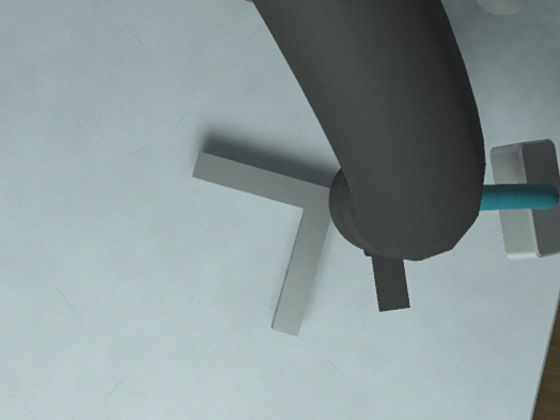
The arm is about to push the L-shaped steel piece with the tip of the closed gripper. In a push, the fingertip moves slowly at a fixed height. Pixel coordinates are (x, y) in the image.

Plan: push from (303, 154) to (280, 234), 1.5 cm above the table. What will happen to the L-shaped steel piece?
It slides along with almost no turn.
